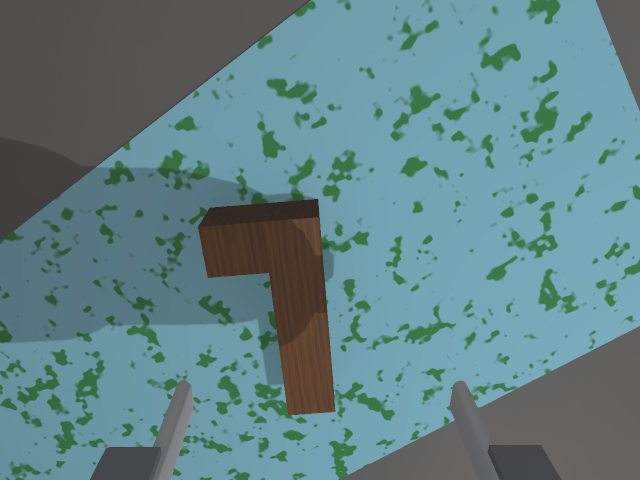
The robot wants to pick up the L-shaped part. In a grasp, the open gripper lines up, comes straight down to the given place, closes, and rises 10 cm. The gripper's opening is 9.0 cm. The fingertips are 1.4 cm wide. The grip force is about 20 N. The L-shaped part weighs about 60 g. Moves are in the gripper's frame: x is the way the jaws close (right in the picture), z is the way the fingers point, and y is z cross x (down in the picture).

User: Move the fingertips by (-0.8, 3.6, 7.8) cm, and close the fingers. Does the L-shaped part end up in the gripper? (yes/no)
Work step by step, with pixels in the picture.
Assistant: Open fingertips: (218, 346) and (386, 346)
Their height above the table: 1.7 cm
Way in: clear.
The fingers overlap it by 1.0 cm from their tips.
Width at the pads: 2.6 cm
Once gripped, the pads press on it head-on.
Weight: about 60 g
Center of mass: (290, 297), 3.0 cm horizontally from the middle of where it's gripped
The pads can hold that.
Answer: yes

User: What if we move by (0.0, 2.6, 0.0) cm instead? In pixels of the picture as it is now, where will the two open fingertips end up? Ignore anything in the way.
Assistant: (199, 452) and (442, 451)
